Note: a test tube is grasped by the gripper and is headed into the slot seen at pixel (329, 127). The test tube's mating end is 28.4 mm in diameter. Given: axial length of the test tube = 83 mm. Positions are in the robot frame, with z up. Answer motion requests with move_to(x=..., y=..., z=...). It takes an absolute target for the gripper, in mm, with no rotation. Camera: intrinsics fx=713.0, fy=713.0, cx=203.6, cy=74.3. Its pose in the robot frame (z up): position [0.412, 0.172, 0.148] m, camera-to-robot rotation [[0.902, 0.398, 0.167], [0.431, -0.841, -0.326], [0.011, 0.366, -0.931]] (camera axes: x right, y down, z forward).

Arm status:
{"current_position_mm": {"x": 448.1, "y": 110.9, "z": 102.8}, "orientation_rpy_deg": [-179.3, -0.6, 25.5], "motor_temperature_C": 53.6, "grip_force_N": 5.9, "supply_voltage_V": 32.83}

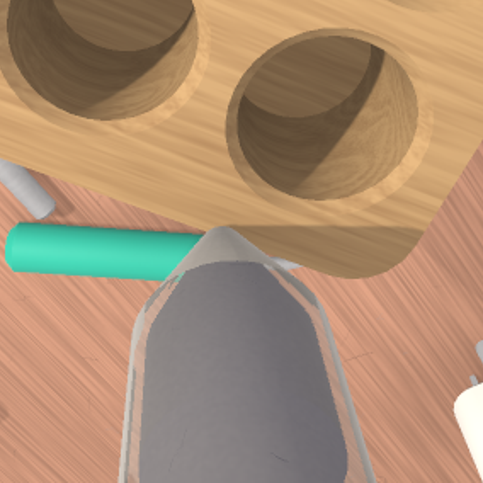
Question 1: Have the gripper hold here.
move_to(x=448.1, y=110.9, z=102.8)
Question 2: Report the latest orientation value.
[-179.3, -0.6, 25.5]
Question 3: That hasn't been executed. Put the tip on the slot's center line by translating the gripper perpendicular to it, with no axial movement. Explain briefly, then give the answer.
Now at {"x": 448.1, "y": 110.9, "z": 102.8}
Move by {"x": 6.7, "y": 27.4, "z": 0.0}
x: 448.1 + 6.7 = 454.8
y: 110.9 + 27.4 = 138.3
z: 102.8 + 0.0 = 102.8
Final answer: move_to(x=454.8, y=138.3, z=102.8)
